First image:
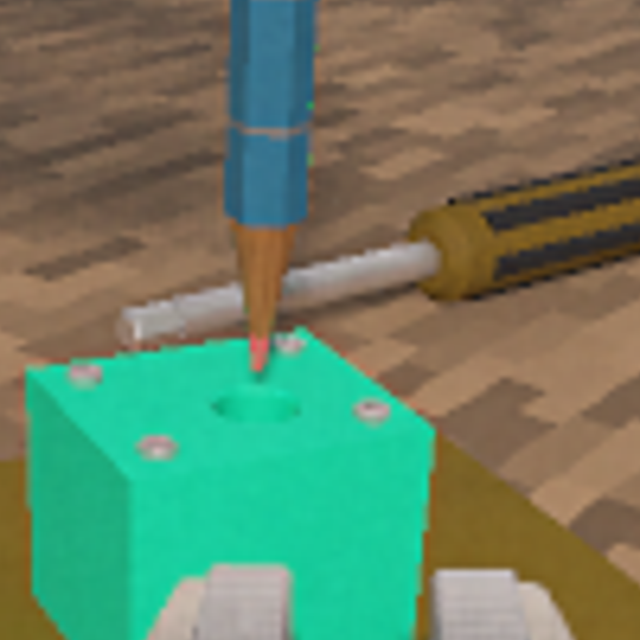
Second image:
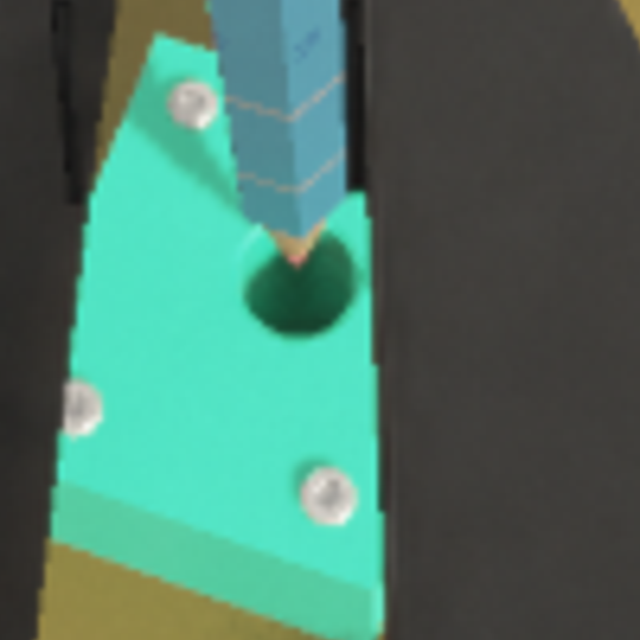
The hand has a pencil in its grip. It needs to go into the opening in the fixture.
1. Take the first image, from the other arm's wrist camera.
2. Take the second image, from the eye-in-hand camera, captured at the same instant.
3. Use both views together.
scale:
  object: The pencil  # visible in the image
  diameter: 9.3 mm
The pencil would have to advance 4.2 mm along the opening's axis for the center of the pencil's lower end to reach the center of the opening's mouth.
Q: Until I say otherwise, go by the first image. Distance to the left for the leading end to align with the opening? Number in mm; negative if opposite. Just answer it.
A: 0.2
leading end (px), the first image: x=258, y=371
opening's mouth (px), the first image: x=255, y=403
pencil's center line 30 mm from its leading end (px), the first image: x=269, y=114
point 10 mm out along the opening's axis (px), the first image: x=258, y=324
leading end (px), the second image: x=297, y=258
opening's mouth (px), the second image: x=297, y=275
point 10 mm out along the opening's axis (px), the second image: x=293, y=237
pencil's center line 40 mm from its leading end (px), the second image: x=279, y=73
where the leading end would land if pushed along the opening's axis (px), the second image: x=298, y=274
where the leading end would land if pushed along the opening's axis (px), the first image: x=256, y=403
